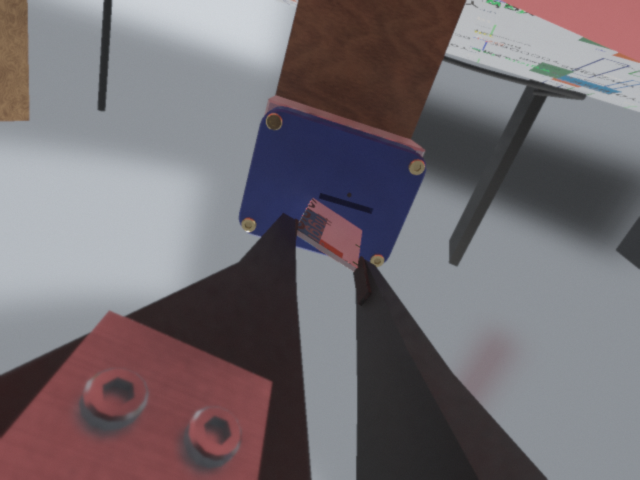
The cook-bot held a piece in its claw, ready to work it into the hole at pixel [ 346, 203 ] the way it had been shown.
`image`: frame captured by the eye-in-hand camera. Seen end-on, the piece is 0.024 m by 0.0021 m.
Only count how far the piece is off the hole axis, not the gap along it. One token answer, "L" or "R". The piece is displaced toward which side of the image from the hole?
L
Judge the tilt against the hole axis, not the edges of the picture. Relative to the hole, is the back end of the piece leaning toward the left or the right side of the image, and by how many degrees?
Toward the left side, 9 degrees
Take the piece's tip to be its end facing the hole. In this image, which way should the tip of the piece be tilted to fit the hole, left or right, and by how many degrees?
Left, 9 degrees
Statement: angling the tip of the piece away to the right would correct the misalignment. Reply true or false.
false
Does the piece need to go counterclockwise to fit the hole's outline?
Yes
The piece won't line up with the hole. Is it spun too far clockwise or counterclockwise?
It's spun 15° too far clockwise.
